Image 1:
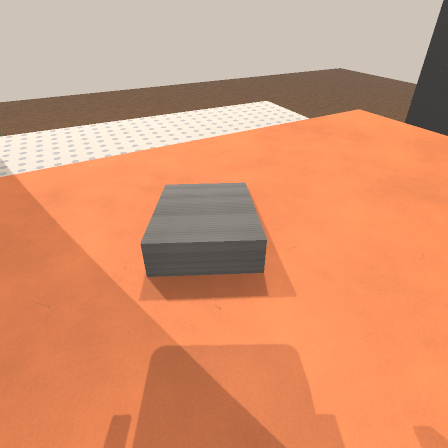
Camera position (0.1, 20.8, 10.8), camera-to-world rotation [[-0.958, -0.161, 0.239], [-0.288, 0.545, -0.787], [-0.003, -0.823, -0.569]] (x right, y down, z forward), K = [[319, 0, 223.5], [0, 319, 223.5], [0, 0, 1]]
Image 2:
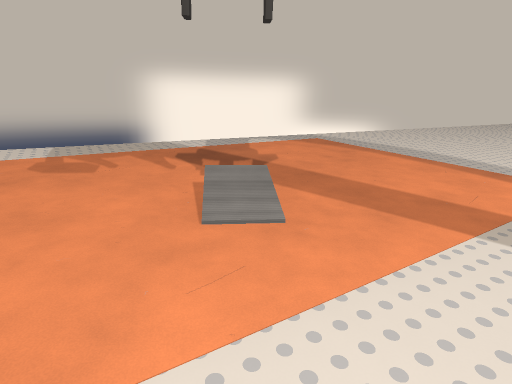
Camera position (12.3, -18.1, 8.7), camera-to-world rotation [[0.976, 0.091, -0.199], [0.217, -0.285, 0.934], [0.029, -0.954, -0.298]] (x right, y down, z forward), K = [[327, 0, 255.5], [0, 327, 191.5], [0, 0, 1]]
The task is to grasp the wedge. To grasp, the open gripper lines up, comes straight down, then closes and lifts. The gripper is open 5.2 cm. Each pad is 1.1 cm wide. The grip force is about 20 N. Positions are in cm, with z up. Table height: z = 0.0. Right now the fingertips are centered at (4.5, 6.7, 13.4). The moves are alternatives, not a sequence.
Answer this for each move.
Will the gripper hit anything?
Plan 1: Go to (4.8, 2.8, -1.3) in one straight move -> Yes
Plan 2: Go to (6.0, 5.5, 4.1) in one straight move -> No
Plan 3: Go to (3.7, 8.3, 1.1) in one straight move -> Yes
